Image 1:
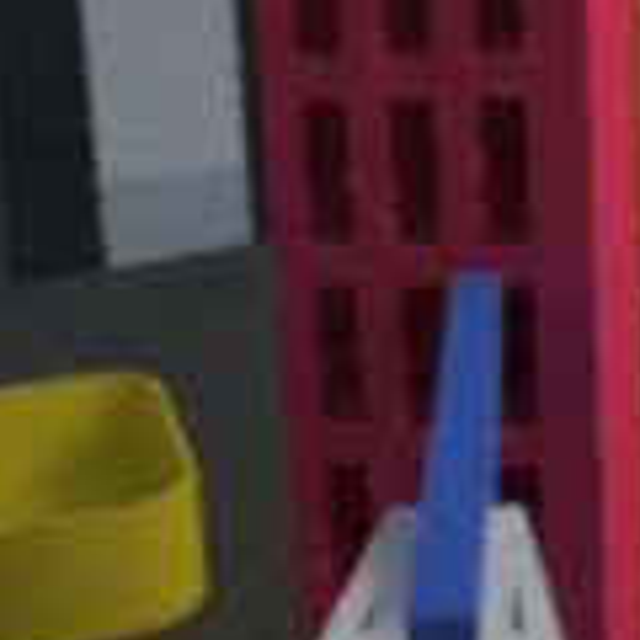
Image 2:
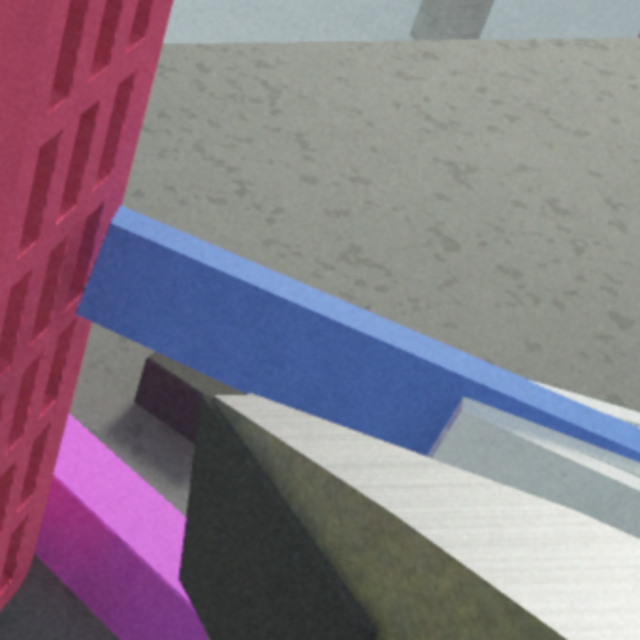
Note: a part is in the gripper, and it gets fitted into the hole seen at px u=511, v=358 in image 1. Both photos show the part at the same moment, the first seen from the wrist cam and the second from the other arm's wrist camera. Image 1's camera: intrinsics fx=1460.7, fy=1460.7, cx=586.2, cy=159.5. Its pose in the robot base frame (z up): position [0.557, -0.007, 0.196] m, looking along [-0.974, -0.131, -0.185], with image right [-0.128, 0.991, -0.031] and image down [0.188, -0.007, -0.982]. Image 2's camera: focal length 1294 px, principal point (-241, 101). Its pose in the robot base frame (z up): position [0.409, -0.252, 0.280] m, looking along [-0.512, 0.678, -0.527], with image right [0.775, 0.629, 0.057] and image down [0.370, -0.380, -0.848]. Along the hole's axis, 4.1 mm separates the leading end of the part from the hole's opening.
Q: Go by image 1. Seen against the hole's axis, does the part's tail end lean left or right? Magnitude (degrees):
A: right, 10°

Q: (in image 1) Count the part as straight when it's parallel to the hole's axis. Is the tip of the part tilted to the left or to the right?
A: The tip is tilted to the left.

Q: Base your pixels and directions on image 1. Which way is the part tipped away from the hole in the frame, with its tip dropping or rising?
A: rising

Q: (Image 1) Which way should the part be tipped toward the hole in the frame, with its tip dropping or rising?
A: dropping

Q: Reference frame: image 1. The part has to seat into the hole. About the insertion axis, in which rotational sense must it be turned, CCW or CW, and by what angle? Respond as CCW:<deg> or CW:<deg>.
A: CCW:3

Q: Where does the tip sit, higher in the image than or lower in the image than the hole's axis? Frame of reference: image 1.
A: higher

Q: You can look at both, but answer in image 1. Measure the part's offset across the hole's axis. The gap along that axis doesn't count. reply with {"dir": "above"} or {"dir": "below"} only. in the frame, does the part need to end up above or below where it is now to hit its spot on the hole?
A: {"dir": "below"}

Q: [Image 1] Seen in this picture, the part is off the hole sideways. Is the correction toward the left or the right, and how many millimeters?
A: Toward the right, 4.5 mm
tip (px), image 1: (477, 341)
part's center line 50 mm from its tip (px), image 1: (462, 501)
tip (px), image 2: (97, 260)
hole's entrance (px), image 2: (84, 257)
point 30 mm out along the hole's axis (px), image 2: (229, 327)
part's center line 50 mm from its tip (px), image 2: (361, 378)
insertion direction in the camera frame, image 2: [-0.77, -0.38, 0.52]
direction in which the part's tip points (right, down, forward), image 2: [-0.86, -0.38, 0.35]
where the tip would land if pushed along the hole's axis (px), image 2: (77, 251)
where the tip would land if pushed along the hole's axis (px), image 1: (482, 333)

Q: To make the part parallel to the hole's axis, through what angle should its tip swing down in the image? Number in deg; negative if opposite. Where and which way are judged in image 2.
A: -2

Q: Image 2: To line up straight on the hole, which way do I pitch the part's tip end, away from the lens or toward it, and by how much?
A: Away from the lens, 11°

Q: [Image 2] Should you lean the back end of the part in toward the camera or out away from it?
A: toward
